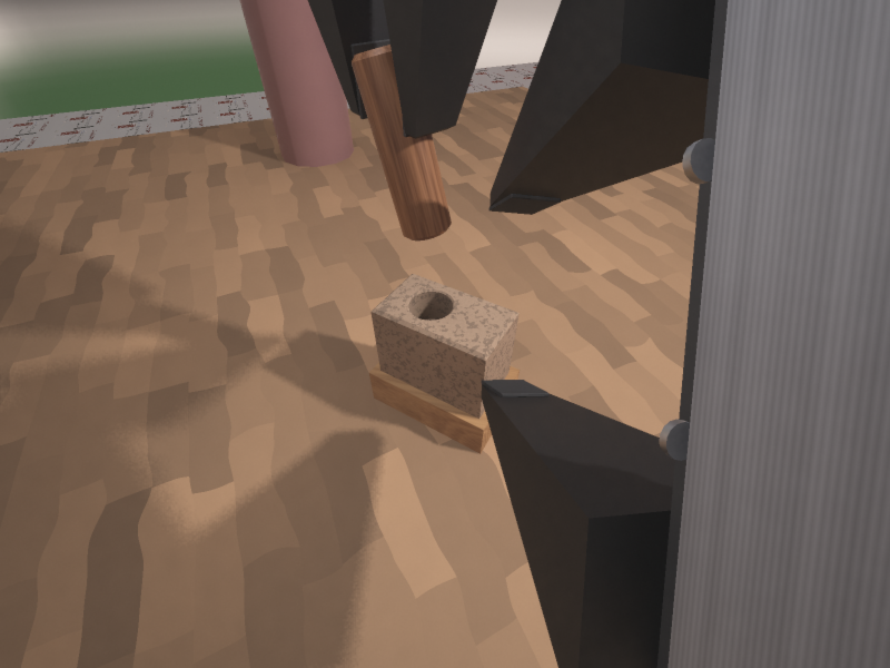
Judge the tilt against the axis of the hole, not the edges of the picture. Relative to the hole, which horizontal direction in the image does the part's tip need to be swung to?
Left

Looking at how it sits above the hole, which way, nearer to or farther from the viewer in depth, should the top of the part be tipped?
Toward the viewer

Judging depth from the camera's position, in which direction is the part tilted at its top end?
Away from the camera's position

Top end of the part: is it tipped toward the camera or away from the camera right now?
away
